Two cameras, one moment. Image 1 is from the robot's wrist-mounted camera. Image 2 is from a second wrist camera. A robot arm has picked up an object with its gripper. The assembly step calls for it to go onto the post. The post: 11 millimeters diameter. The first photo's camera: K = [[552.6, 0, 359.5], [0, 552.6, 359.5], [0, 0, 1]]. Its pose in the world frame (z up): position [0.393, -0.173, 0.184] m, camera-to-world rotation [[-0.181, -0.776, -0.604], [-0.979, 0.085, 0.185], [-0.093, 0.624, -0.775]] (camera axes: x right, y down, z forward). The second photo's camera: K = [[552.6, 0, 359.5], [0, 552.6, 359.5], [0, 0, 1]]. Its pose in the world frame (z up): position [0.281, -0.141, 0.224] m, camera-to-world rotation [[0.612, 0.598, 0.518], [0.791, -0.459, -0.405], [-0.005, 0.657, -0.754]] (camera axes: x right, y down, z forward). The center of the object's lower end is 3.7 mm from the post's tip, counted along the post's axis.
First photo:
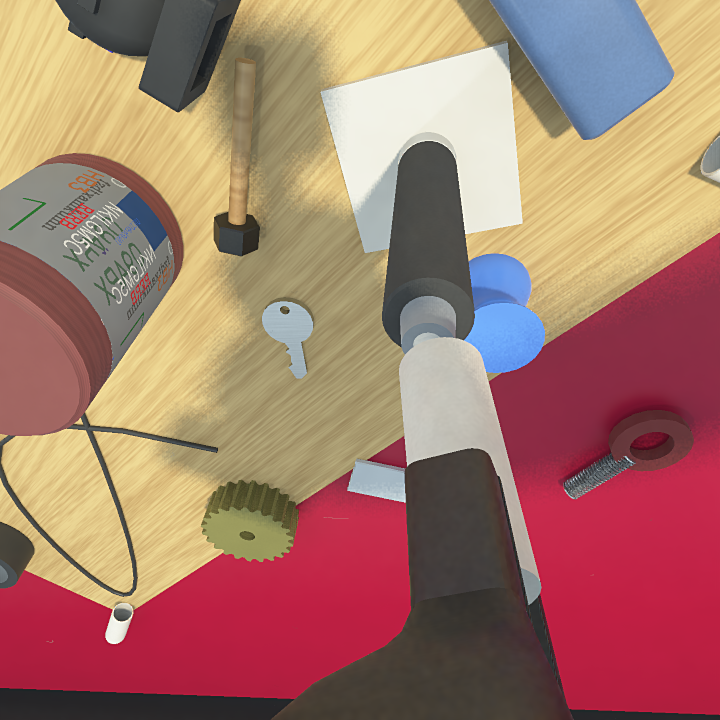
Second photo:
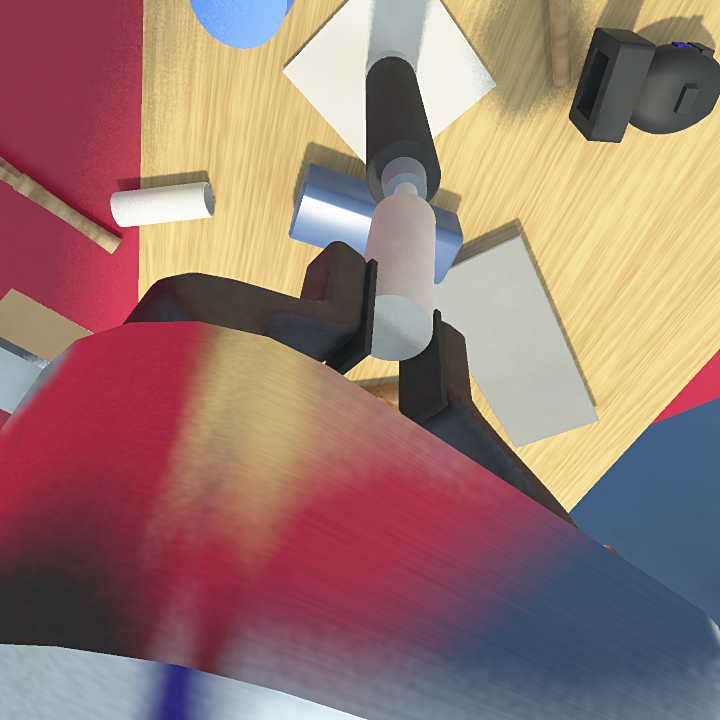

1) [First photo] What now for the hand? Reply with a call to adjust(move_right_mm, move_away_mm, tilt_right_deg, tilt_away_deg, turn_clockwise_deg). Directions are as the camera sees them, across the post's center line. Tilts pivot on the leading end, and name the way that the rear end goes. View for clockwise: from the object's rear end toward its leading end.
adjust(-2.2, 1.8, -5, -3, 0)
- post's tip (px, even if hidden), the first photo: (428, 363)
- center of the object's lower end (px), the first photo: (440, 368)
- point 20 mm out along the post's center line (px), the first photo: (428, 447)
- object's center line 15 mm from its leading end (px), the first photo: (452, 436)
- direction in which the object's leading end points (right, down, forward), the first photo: [-0.01, -0.67, 0.75]
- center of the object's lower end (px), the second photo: (403, 222)
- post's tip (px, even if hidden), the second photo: (407, 203)
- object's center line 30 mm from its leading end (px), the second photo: (394, 299)
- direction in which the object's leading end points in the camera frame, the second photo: [0.12, -0.65, 0.75]
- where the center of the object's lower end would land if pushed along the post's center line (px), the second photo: (402, 214)
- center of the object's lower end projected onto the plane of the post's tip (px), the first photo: (440, 355)
